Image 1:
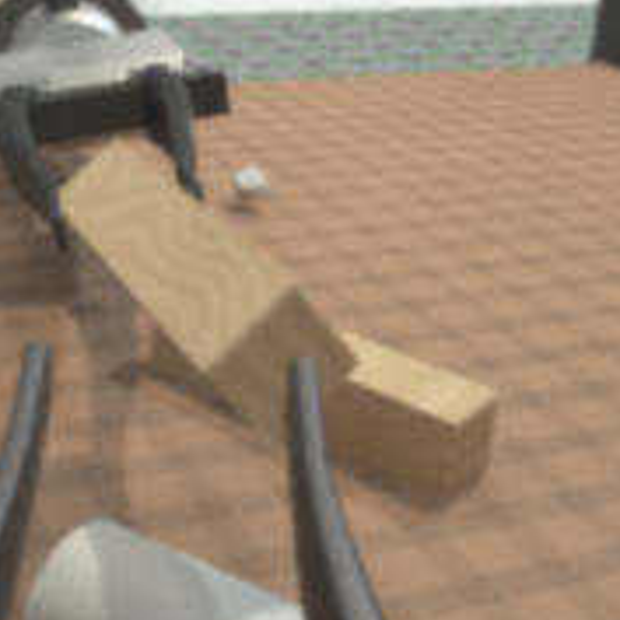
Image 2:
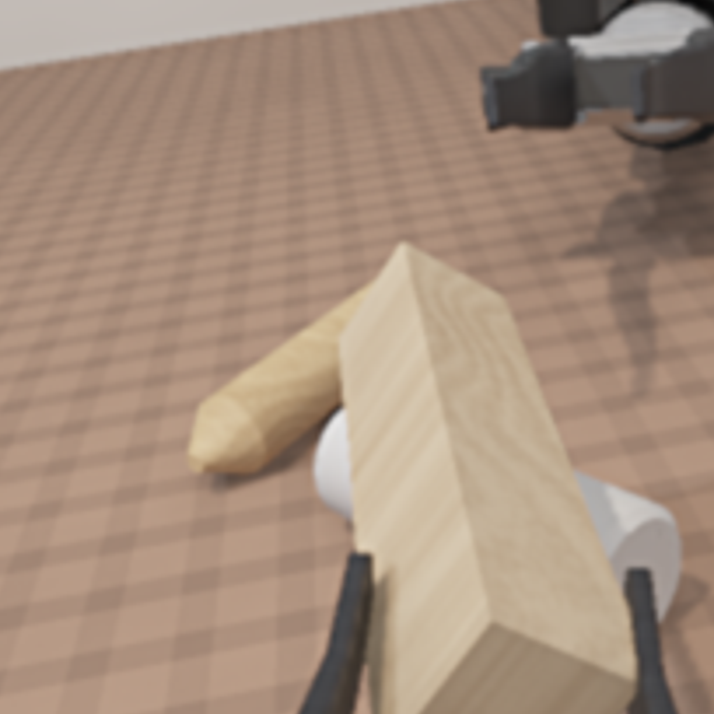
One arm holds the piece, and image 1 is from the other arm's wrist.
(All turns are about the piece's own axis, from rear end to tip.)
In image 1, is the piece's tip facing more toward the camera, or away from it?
Toward
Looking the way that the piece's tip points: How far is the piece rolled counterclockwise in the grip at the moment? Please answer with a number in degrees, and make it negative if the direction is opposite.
-32
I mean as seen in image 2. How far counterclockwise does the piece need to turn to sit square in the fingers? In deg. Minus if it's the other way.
32
